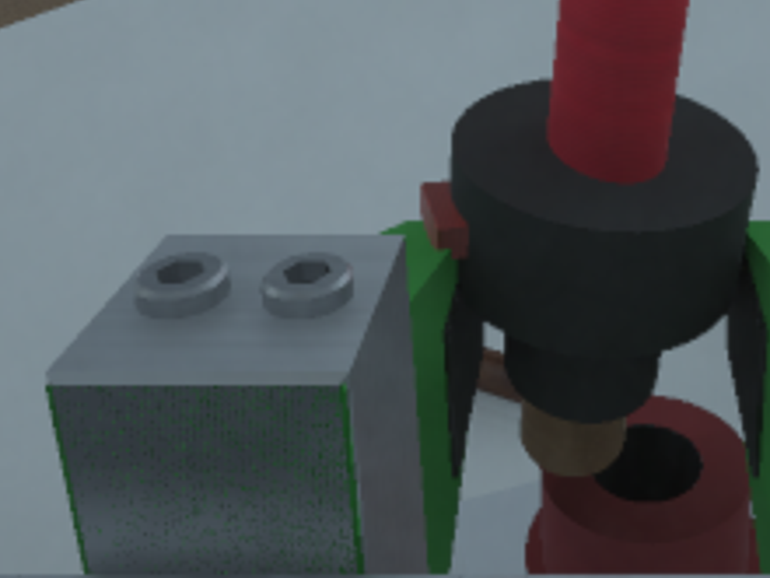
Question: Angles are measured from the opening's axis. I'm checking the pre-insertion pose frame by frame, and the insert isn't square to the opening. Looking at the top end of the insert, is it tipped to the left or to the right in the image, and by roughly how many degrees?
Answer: To the right, about 5.9°
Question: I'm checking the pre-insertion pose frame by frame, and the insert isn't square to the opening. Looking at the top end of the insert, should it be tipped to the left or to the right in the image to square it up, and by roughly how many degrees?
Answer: To the left, about 5.9°
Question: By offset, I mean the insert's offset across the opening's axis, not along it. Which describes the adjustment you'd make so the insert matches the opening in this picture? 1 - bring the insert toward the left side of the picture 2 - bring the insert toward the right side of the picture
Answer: 2
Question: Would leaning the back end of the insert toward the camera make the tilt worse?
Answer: Yes
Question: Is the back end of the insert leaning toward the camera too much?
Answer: Yes
